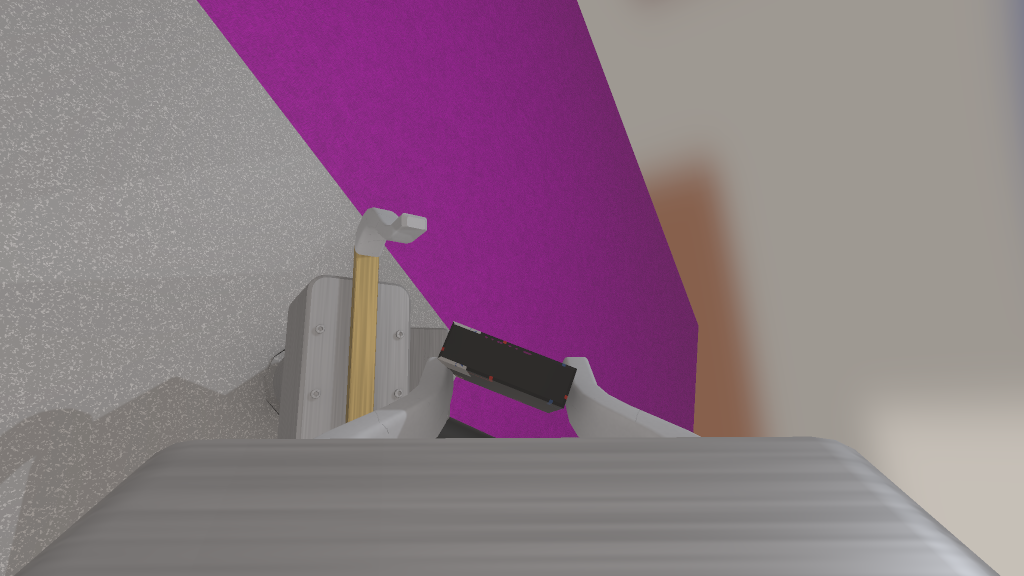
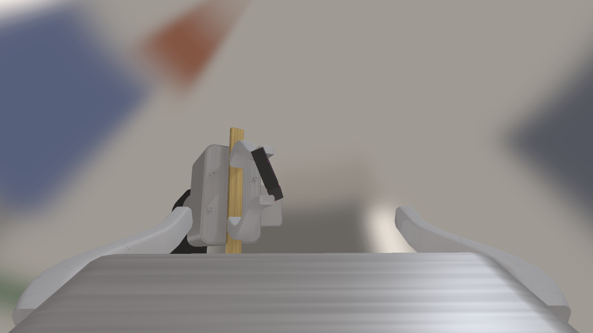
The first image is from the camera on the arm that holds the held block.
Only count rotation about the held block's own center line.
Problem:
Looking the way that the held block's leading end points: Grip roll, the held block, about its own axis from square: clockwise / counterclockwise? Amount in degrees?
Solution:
21.3° clockwise
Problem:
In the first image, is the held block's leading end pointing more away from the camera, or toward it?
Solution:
away
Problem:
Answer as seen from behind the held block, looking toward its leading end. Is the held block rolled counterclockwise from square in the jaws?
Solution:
no
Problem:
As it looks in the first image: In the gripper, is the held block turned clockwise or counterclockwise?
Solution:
clockwise
